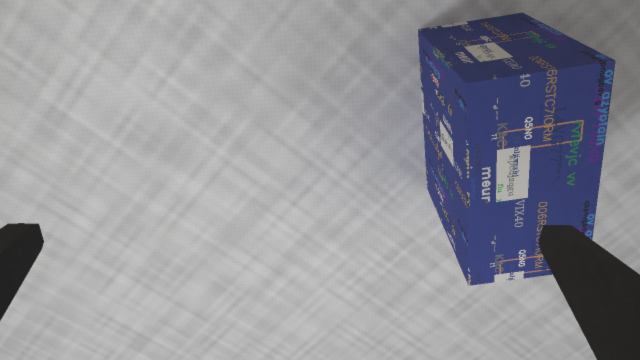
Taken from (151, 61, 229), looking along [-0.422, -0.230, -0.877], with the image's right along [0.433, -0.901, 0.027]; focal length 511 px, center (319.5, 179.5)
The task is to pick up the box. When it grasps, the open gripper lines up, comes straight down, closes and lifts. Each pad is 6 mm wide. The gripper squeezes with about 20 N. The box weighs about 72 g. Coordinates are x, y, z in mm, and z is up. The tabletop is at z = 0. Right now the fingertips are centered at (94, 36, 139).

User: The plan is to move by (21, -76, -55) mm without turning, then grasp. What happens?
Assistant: The fingers miss it, and close on air.
